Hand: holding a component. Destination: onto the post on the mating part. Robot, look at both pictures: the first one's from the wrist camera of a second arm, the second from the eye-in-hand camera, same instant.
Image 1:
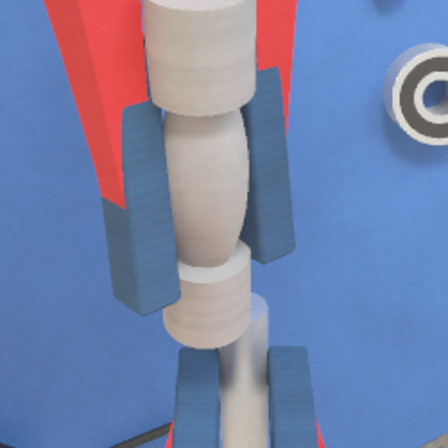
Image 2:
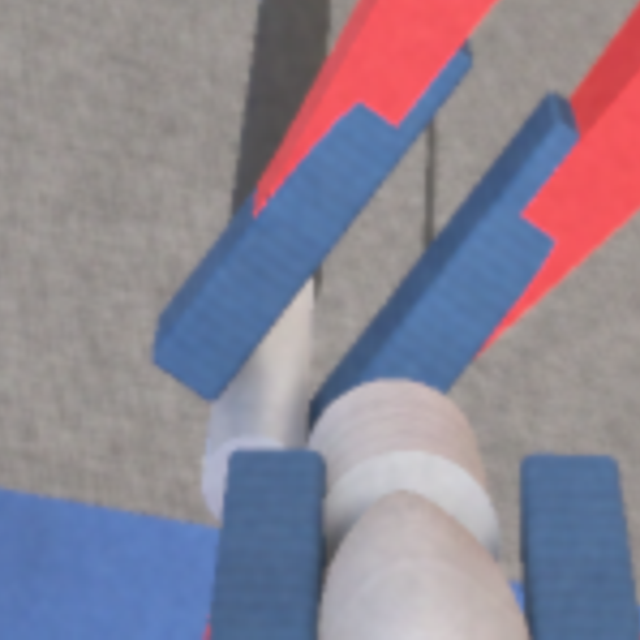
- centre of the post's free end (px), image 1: (242, 306)
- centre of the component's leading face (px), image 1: (206, 316)
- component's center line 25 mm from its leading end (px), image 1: (203, 182)
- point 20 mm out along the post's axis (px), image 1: (241, 201)
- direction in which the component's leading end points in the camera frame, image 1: [0.01, 0.91, 0.40]
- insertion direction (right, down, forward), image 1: [0.01, 0.95, 0.30]
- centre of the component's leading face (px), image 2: (391, 464)
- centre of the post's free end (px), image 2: (253, 484)
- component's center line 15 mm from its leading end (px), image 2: (409, 561)
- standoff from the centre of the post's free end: 6.5 mm
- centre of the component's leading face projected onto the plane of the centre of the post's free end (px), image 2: (390, 420)
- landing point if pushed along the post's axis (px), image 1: (207, 351)

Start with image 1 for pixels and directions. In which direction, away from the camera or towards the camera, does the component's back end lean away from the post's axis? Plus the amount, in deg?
7° towards

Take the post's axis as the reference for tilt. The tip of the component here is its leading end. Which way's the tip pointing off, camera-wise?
Away from the camera.

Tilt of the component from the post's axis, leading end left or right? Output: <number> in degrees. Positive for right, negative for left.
0

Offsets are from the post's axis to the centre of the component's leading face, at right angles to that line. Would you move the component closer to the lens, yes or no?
No
